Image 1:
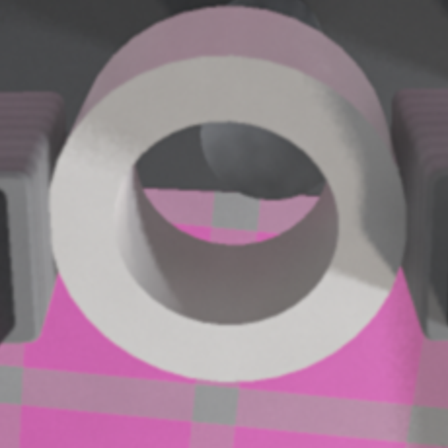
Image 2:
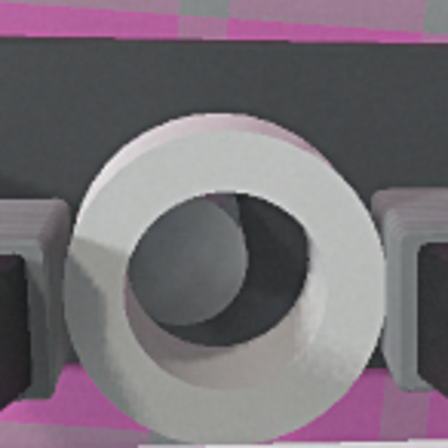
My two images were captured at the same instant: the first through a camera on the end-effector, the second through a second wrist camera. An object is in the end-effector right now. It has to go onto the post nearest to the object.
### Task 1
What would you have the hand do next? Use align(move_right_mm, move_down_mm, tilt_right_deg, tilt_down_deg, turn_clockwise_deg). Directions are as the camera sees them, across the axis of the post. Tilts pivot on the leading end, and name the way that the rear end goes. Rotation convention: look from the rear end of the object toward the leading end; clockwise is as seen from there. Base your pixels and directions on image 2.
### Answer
align(-4.6, 1.1, -1, 1, 0)
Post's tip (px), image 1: [272, 135]
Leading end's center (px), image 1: [232, 156]
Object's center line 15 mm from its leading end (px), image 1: [226, 215]
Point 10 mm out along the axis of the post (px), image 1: [274, 169]
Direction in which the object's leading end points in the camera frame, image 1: [0.06, -0.29, 0.95]
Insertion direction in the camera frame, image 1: [0.03, -0.28, 0.96]
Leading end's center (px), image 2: [217, 258]
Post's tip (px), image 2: [180, 260]
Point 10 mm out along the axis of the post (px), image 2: [179, 279]
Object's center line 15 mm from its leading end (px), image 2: [224, 287]
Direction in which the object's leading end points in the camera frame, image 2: [-0.02, -0.21, 0.98]
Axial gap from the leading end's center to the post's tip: 4 mm
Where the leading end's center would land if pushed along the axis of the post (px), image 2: [217, 251]
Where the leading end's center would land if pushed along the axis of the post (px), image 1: [232, 143]
